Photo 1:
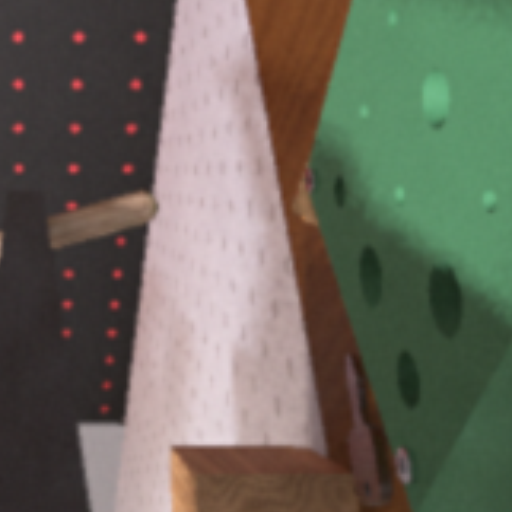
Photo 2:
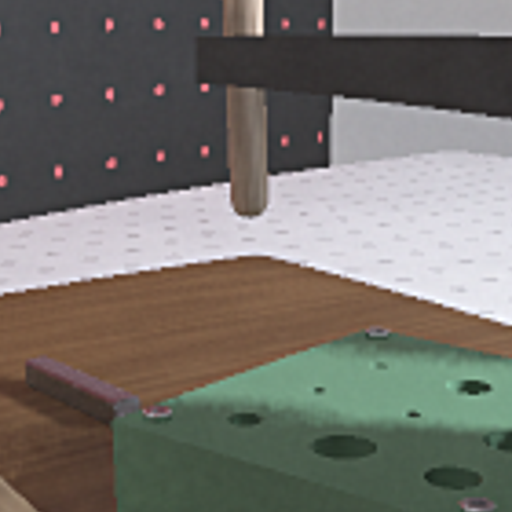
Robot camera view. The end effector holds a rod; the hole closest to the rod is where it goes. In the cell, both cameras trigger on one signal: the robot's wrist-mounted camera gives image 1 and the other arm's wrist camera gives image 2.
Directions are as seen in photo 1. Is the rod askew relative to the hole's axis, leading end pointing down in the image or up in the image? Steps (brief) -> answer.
Leading end at (157, 203)
20 mm back along its center line: (56, 231)
If it were straight, that would be at (52, 202)
The difference has a component of 28.7 px down in the image
At about 5.29 px/mm, that's 28.7 / 5.29 = 5.4 mm
Its back end leans asin(5.4 / 20) = 16° that way, so its leading end points up in the image
Answer: up
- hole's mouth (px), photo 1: (339, 192)
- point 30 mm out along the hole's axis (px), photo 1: (183, 191)
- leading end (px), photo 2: (250, 216)
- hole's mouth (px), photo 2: (245, 419)
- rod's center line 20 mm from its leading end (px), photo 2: (246, 98)
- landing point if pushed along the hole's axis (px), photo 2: (250, 423)
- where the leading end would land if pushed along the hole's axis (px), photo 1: (341, 203)
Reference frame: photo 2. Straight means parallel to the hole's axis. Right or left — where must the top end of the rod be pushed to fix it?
It must be pushed to the right.
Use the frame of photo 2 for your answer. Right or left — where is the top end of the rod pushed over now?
It is pushed over to the left.
